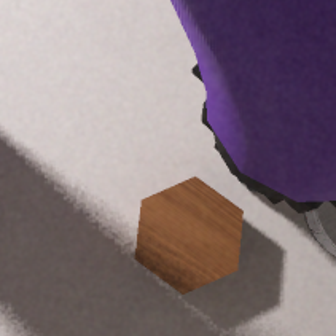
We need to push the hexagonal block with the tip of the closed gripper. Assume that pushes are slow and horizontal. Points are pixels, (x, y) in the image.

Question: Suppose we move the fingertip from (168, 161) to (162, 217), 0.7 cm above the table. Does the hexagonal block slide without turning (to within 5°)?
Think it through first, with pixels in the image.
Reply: In the image, it goes mostly down.
The center of mass is at (188, 235).
The push's line passes left of the center of mass.
Pushing down, left of the center of mass, turns it counterclockwise.
Answer: No
